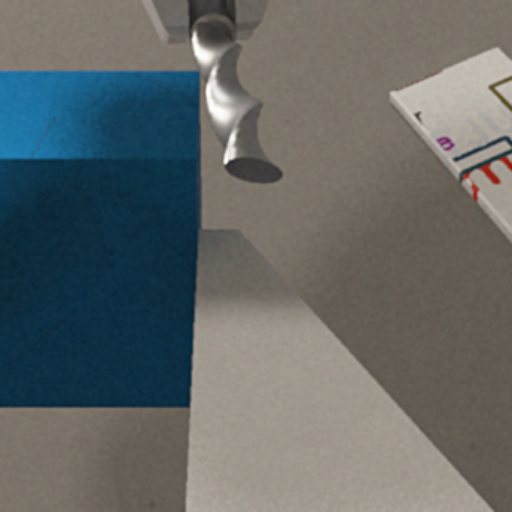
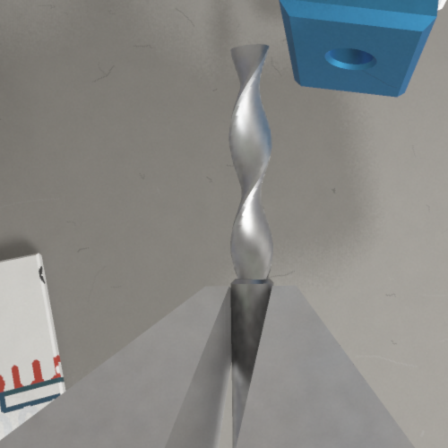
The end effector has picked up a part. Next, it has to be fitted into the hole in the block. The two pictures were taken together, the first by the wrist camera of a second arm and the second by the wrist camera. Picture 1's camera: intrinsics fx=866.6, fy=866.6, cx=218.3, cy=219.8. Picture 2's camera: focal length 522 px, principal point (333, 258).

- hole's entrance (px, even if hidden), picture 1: (105, 179)
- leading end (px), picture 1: (254, 170)
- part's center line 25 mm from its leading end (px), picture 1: (225, 76)
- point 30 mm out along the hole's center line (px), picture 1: (127, 62)
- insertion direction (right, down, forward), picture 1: [0.00, 0.59, -0.81]
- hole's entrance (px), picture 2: (350, 59)
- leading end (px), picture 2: (249, 48)
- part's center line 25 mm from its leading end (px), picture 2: (251, 199)
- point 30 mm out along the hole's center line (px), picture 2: (330, 236)
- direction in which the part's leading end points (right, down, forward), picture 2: [-0.01, -1.00, -0.01]
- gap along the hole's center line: 0.05 cm
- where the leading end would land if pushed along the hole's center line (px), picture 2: (249, 45)
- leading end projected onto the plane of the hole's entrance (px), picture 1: (254, 173)

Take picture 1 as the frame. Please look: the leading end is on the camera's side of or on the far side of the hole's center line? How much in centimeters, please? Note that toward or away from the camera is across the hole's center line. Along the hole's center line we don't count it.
0.23 cm to the camera's side

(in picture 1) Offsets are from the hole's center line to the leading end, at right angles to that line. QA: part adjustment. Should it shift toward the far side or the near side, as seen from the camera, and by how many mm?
Far side, 2.3 mm

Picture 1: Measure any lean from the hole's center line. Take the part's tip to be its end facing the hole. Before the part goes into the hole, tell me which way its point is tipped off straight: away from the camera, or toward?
Toward

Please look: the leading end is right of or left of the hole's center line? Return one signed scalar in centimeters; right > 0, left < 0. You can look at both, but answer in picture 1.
1.68

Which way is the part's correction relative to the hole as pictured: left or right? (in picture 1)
Left

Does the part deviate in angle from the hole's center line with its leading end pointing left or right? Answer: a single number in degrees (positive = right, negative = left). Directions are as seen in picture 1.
7

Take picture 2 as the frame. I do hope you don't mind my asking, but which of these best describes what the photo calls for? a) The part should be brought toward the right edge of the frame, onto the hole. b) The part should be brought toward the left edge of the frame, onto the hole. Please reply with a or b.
a

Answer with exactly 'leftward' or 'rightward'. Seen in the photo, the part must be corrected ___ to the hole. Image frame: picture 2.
rightward
